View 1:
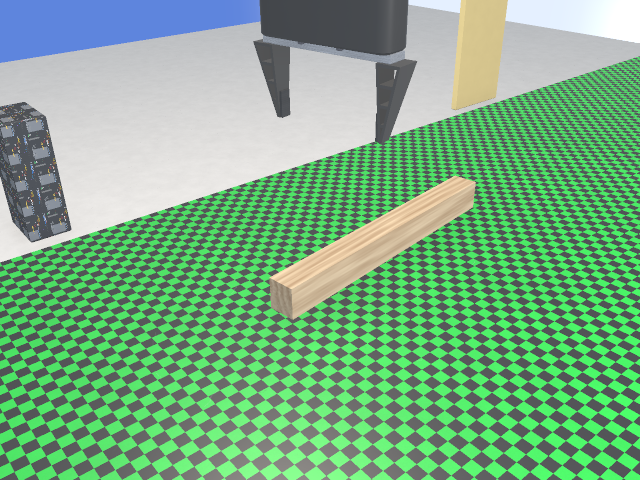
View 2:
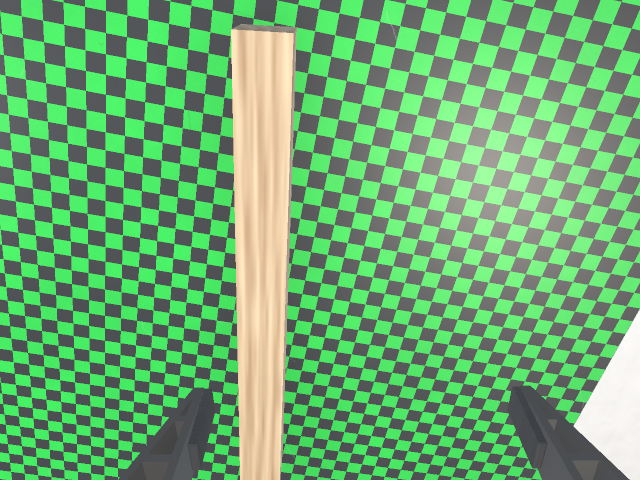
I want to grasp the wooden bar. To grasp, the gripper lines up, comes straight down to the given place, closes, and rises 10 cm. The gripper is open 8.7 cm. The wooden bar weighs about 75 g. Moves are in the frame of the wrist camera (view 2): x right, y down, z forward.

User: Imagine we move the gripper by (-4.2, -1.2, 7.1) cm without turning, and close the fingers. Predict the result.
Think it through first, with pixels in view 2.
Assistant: Open fingertips: (152, 321) and (352, 320)
Their height above the table: 3.3 cm
Way in: clear.
Between the pads: nothing. They close 0.8 cm short of it.
Answer: The fingers miss it, and close on air.
